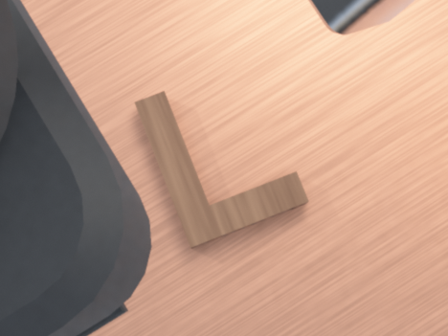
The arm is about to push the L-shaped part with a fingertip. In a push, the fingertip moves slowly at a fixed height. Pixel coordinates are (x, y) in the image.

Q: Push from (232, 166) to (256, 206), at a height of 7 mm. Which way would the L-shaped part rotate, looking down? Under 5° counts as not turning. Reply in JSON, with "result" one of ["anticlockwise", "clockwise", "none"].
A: {"result": "clockwise"}
